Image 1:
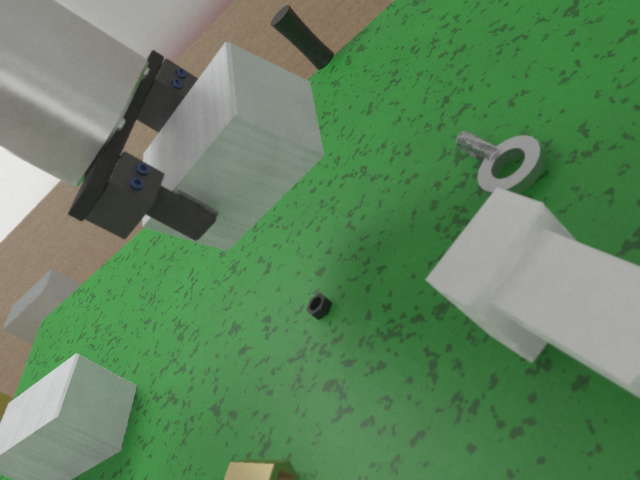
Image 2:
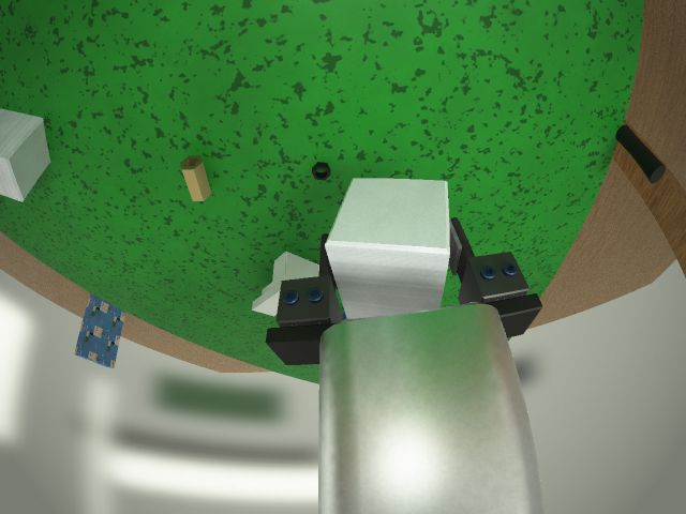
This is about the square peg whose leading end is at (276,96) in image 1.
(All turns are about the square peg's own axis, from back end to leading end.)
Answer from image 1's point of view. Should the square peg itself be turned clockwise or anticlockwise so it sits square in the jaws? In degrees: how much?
15.5 deg clockwise
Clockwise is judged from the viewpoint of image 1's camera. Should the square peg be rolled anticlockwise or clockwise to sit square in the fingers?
clockwise
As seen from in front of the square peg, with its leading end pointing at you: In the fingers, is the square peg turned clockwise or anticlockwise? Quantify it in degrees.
15.5 deg anticlockwise
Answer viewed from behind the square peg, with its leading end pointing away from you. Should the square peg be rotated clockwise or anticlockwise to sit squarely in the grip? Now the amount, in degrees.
15.5 deg anticlockwise
